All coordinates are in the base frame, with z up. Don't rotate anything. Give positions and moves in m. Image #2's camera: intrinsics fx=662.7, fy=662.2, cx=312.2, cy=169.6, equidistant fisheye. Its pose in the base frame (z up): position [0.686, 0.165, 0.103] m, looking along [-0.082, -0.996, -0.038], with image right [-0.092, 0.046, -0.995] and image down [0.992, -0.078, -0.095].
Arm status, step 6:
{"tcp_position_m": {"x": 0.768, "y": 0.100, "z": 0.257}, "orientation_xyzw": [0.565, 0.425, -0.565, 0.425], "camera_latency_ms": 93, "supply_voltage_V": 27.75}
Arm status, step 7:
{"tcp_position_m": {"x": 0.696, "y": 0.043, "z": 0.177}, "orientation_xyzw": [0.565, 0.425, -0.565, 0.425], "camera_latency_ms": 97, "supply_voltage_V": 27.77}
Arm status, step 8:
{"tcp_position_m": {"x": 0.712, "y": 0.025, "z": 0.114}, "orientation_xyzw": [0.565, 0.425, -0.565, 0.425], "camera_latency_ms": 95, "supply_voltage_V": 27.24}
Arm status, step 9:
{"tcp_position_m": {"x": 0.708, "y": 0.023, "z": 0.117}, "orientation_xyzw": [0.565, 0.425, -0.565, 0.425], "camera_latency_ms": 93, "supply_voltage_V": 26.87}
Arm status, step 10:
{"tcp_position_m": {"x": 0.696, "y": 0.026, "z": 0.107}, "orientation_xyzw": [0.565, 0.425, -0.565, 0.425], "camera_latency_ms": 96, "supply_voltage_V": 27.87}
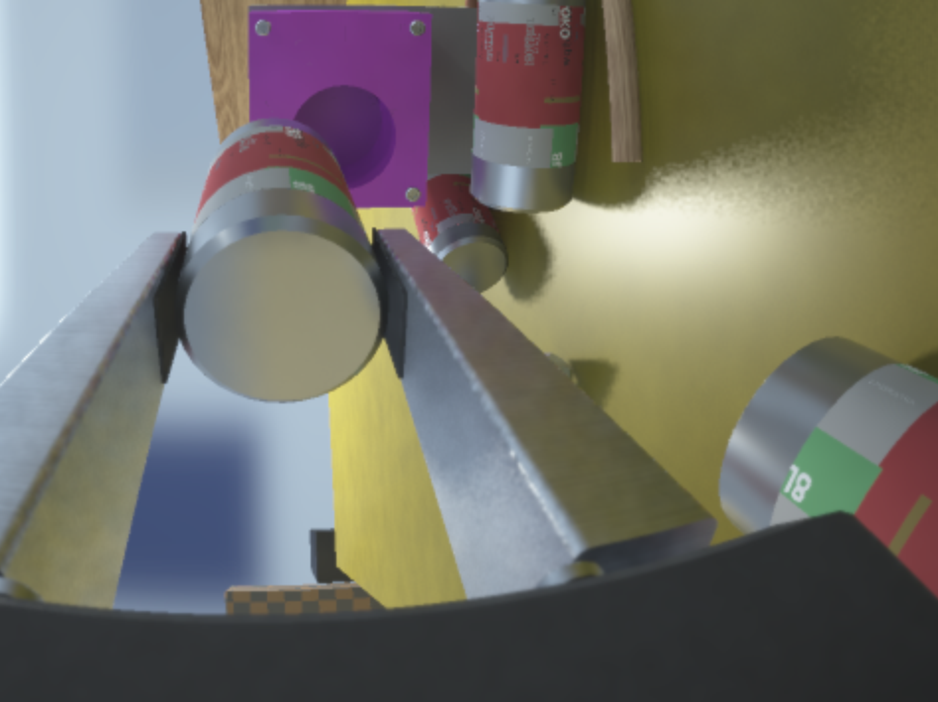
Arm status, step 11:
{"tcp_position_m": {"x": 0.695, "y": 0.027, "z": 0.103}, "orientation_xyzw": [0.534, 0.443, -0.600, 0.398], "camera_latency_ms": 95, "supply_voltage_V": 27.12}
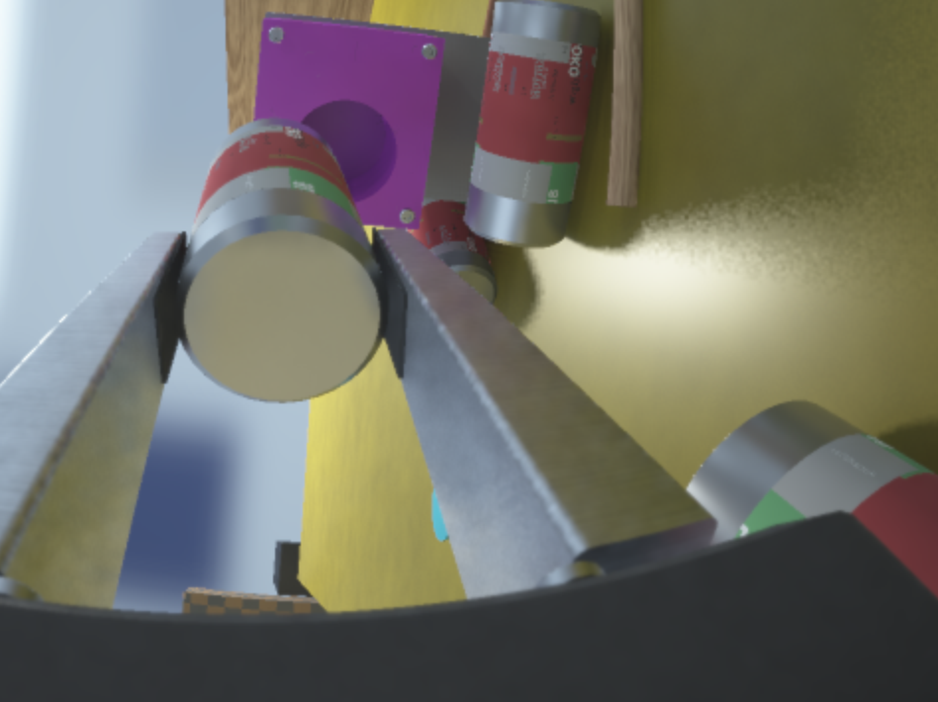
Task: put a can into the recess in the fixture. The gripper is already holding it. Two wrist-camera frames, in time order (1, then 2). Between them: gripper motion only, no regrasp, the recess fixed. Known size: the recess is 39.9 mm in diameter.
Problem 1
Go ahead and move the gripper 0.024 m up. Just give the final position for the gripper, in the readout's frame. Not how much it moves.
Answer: {"x": 0.695, "y": 0.027, "z": 0.127}

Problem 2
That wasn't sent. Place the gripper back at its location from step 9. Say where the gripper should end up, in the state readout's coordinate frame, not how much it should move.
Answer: {"x": 0.708, "y": 0.023, "z": 0.117}
